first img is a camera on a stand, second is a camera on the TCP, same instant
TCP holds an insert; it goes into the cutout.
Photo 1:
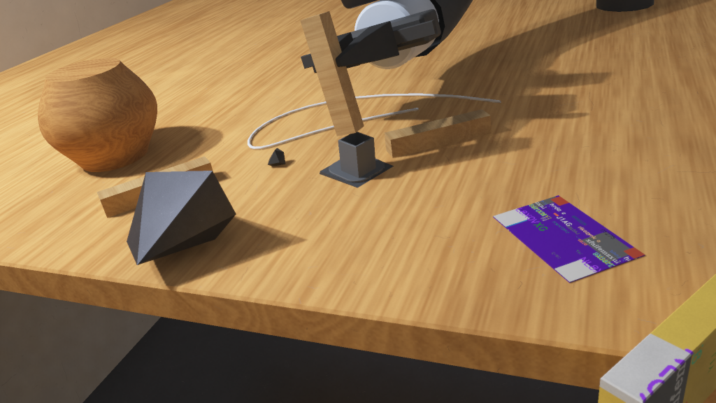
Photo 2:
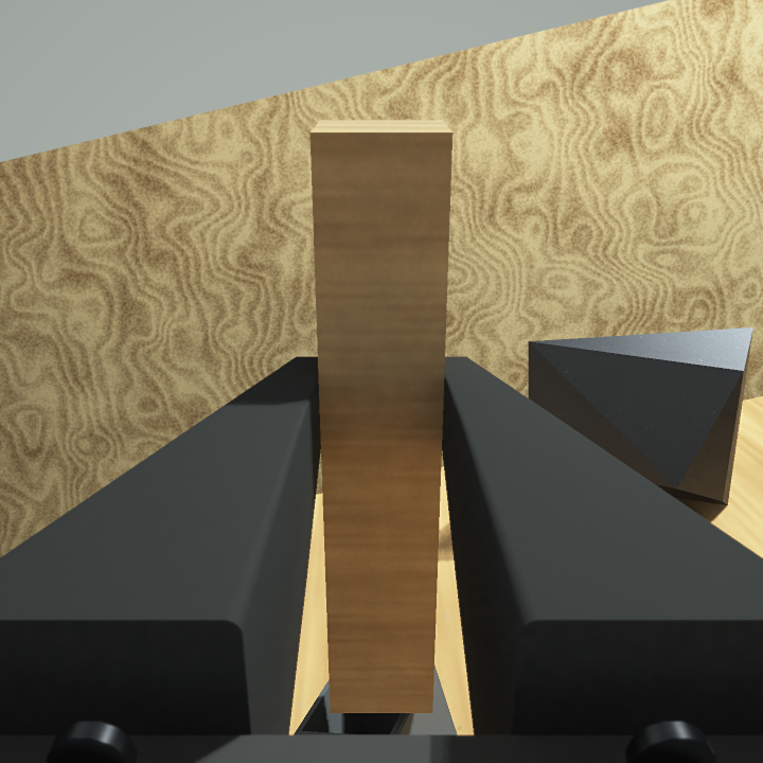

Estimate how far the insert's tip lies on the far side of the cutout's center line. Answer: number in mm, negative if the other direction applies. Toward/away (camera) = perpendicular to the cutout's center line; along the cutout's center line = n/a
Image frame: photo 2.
-3.1
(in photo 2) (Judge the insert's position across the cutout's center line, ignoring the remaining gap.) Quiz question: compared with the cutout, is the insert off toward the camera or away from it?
Toward it
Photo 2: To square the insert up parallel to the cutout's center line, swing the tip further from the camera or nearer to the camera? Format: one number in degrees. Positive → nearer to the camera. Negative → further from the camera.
12
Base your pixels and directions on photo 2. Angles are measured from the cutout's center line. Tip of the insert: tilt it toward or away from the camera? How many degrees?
Toward, 12°
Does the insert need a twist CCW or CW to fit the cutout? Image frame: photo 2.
It needs a 22° twist CW.
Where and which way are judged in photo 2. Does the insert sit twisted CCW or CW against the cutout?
It sits twisted 22° CCW.
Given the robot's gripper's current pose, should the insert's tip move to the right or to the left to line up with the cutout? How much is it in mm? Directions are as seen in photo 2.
Left, 4.3 mm
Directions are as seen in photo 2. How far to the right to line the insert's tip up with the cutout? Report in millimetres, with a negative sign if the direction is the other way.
-4.3
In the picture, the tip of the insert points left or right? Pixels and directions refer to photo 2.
left
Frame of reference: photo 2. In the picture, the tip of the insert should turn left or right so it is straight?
right
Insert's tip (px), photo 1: [350, 131]
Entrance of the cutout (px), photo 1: [355, 138]
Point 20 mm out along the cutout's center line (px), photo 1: [353, 116]
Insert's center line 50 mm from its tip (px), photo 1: [332, 71]
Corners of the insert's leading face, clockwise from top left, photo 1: [337, 136], [345, 129], [364, 126], [355, 132]
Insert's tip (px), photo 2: [381, 674]
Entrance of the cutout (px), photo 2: [364, 698]
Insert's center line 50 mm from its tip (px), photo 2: [381, 426]
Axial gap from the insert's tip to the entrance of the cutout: 5.3 mm
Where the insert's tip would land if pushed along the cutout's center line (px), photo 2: [389, 698]
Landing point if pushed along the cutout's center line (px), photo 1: [351, 137]
